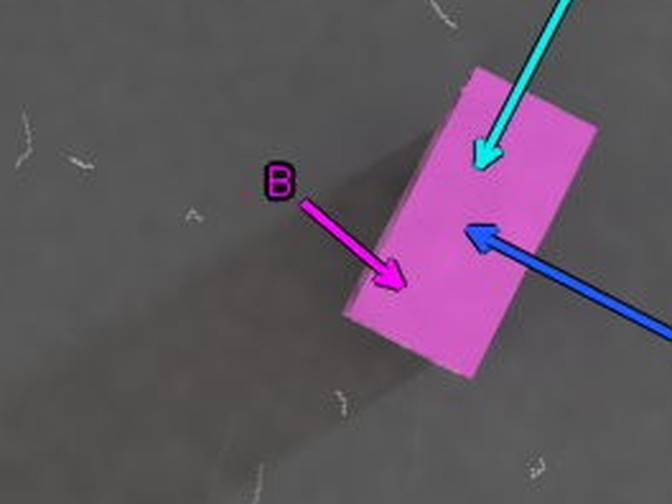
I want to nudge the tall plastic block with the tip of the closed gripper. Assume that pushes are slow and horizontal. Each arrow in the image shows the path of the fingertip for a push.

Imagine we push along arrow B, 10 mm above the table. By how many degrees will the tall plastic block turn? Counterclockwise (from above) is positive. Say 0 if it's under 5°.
32
